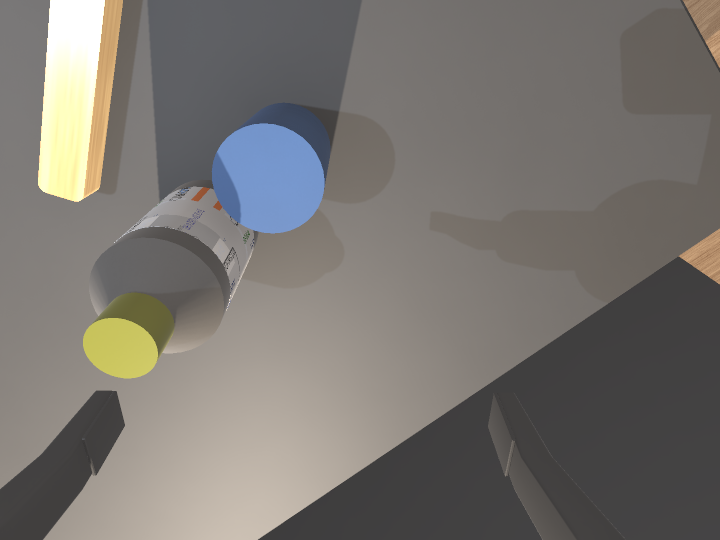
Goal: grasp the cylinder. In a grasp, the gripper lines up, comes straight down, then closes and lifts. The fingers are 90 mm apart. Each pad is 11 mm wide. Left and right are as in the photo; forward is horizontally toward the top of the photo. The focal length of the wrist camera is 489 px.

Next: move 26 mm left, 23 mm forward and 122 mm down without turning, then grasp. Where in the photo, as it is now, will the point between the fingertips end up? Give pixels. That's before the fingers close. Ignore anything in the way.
[269, 181]

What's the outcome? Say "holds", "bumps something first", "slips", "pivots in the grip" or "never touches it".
never touches it

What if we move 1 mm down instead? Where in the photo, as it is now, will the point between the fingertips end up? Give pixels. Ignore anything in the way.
[307, 404]

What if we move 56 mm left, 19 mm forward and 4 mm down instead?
[62, 334]
